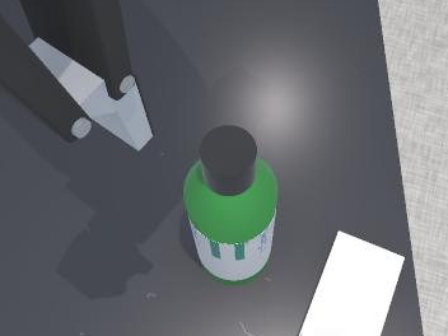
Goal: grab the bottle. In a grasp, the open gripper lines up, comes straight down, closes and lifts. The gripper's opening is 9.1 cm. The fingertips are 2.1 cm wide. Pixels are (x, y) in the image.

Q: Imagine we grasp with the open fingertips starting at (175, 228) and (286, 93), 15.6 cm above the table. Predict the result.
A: It's held firmly, and lifts cleanly.
